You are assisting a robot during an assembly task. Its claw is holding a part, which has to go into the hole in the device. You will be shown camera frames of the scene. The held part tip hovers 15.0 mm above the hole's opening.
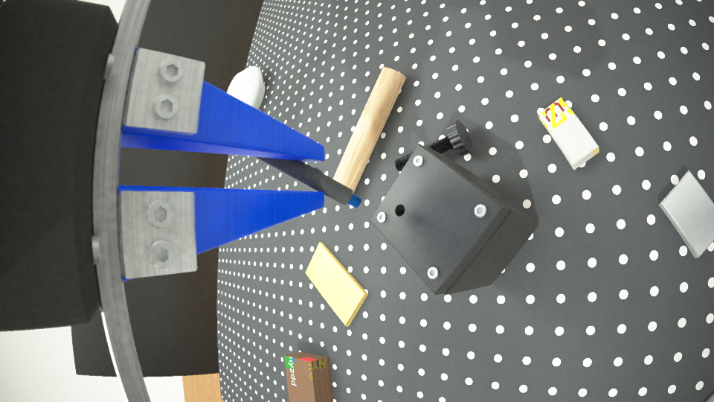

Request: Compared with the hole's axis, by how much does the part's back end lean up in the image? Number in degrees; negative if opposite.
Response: 15

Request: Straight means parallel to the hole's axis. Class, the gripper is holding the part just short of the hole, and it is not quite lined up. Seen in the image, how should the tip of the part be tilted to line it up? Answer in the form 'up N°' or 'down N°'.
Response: up 15°

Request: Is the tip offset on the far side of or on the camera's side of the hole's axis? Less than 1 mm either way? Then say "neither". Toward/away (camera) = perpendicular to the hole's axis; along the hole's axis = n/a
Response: far side

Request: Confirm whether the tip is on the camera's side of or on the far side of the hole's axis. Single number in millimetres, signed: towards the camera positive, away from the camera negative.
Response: -7.4

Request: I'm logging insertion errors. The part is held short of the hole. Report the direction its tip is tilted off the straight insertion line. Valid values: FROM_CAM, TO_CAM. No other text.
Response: TO_CAM

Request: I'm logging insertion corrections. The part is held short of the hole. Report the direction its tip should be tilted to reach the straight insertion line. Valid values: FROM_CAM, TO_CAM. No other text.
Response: FROM_CAM
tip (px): (358, 203)
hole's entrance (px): (399, 210)
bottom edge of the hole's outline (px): (398, 216)
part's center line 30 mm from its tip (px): (285, 162)
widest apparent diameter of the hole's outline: 12 px
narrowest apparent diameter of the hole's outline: 10 px
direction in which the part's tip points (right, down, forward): [0.81, 0.45, 0.37]
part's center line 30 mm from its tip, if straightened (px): (287, 187)
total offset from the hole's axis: 7.4 mm
